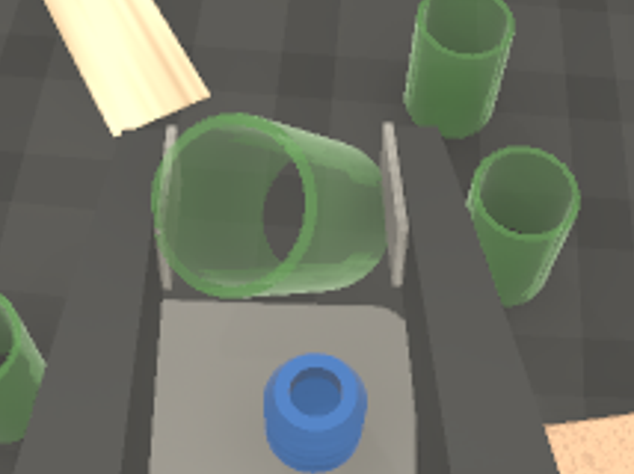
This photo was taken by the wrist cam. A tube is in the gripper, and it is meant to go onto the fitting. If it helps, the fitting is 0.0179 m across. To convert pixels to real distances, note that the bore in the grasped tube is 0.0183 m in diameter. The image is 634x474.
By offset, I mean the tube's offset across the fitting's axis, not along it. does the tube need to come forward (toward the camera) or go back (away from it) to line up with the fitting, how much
forward, 12.4 mm

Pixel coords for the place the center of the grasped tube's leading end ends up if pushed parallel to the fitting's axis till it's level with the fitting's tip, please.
[316, 324]

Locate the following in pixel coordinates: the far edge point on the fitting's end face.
[318, 353]

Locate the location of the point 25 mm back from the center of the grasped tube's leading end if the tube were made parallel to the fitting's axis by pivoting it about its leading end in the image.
[327, 111]

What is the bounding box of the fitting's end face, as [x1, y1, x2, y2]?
[274, 353, 357, 430]

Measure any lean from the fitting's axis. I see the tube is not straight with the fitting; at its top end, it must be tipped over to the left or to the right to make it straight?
It must be tipped to the right.

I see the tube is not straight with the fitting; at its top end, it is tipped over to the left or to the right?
It is tipped to the left.

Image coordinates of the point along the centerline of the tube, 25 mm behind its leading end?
[246, 207]

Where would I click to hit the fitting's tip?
[315, 391]

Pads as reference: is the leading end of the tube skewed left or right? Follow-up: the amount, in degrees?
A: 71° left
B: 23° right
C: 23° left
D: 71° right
B

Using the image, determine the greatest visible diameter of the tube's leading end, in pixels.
150 px

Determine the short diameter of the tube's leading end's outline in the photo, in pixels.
139 px

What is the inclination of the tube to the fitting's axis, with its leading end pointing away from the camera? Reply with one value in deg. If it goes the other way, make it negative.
29
